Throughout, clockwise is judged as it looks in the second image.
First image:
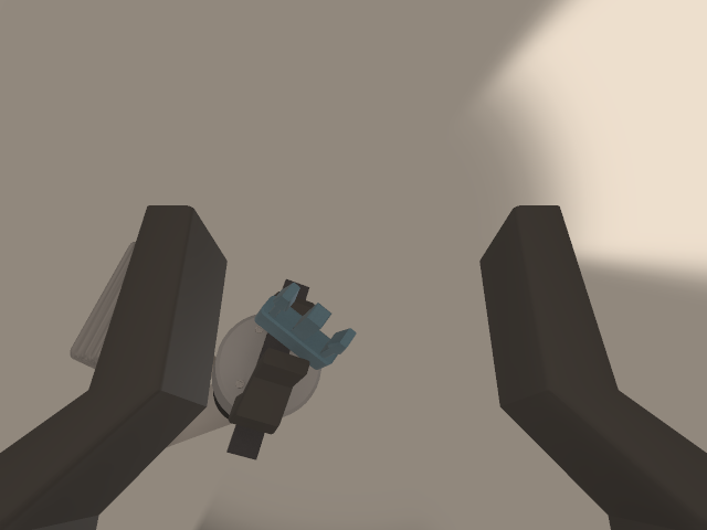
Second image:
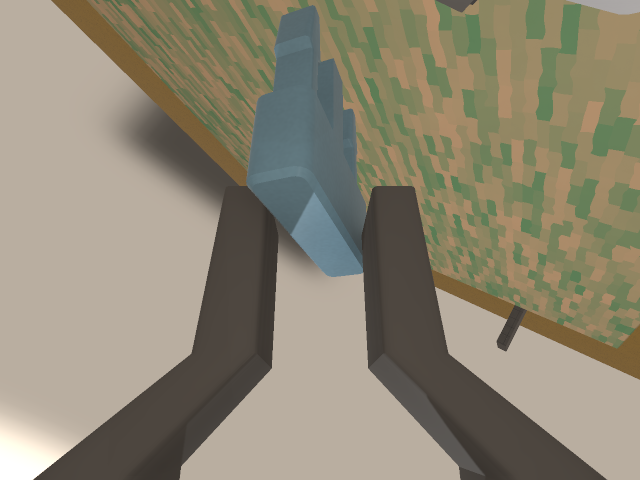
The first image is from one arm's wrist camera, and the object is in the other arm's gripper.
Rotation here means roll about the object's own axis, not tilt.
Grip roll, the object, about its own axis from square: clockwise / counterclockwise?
counterclockwise
